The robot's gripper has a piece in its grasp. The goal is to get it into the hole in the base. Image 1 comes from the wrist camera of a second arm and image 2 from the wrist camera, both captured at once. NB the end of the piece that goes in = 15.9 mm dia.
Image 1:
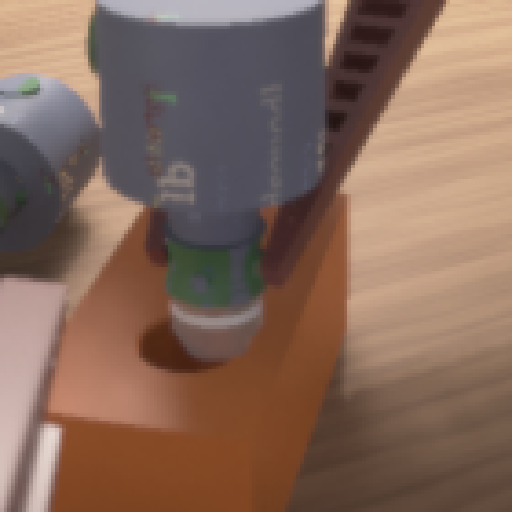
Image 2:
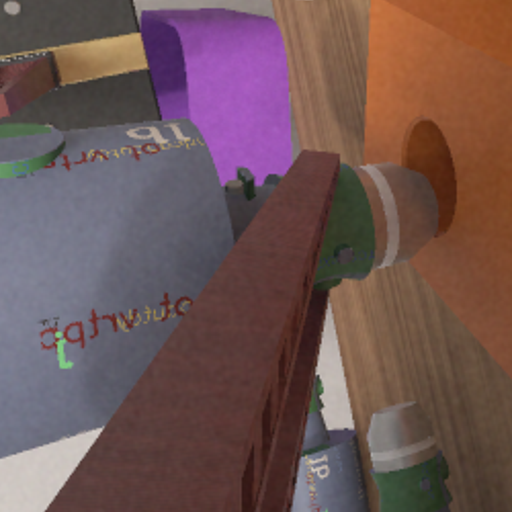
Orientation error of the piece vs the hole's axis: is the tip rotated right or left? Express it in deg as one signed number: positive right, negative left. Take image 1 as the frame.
-1
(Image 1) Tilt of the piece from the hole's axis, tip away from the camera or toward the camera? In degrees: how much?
toward, 3°
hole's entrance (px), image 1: [188, 342]
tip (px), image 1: [216, 344]
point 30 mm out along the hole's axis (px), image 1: [180, 193]
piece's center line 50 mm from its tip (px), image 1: [211, 78]
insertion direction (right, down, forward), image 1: [0.00, 0.89, 0.46]
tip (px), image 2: [421, 206]
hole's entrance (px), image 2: [427, 176]
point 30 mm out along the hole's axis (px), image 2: [234, 206]
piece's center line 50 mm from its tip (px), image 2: [74, 278]
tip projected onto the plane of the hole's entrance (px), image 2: [423, 205]
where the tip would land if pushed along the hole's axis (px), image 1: [217, 347]
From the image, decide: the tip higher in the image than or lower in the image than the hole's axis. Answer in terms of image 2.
lower
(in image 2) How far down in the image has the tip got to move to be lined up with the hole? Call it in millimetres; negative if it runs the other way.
-4.5
